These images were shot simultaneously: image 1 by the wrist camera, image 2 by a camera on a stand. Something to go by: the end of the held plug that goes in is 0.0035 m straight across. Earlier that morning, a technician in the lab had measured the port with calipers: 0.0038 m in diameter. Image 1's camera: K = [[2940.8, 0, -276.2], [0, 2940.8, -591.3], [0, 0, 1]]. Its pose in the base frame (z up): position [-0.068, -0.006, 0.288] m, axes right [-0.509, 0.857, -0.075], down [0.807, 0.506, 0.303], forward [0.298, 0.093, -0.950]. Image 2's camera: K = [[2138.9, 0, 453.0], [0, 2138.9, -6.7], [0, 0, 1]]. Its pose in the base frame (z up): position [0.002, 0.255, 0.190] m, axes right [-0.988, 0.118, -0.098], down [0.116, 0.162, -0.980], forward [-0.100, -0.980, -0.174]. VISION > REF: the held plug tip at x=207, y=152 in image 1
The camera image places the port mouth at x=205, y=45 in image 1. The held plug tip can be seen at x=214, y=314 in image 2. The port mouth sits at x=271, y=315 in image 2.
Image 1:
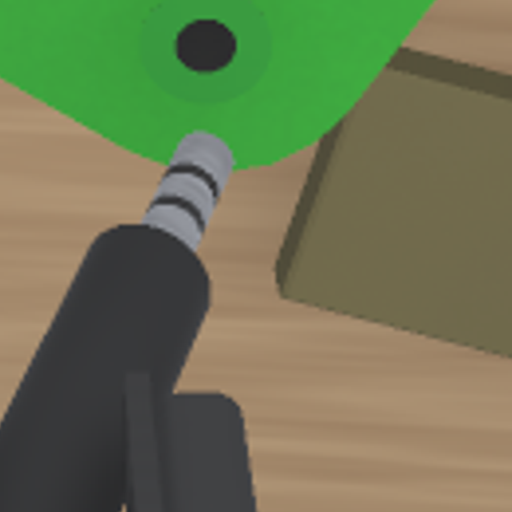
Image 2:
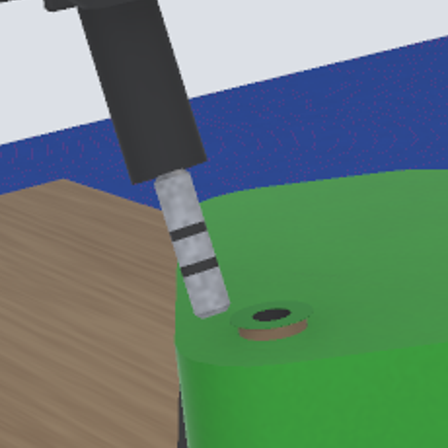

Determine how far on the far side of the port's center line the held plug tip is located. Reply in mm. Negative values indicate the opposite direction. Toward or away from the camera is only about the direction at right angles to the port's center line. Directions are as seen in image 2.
-3.4

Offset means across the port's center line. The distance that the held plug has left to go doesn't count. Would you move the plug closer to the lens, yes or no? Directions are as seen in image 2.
No

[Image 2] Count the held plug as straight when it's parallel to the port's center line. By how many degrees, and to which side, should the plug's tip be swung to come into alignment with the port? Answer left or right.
10.6 degrees, left

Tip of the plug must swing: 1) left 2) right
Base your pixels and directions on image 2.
1

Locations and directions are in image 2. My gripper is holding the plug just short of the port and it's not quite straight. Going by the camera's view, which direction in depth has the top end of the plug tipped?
Away from the camera

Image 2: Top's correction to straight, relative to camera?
15.5° toward the camera.
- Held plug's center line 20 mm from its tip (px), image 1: x=118, y=341
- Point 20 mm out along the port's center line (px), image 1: x=234, y=230
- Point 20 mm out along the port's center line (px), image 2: x=247, y=113
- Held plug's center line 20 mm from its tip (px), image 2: x=151, y=112
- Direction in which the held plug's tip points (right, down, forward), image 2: [0.31, 0.95, -0.07]
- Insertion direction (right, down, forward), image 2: [0.10, 0.98, 0.17]
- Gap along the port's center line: 1.9 mm
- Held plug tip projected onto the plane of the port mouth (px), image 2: x=216, y=333
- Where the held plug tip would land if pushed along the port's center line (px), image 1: x=205, y=136

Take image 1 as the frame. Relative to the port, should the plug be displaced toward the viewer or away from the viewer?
Toward the viewer

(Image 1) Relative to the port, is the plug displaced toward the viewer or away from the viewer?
Away from the viewer

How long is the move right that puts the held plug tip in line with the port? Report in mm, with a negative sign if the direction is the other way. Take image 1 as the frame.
0.9

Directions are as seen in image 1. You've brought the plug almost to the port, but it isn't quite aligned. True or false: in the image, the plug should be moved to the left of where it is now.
False
